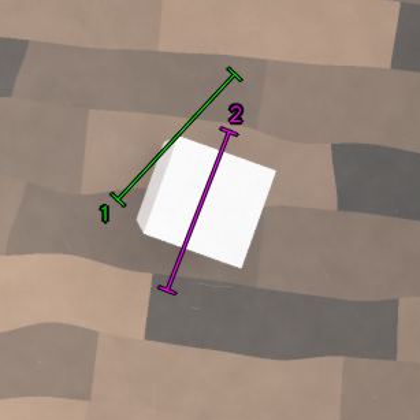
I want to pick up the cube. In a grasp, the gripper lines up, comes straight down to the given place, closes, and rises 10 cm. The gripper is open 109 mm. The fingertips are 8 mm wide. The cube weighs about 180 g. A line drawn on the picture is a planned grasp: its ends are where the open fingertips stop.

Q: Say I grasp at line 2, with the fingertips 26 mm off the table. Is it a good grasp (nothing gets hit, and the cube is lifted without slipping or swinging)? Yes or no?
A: Yes
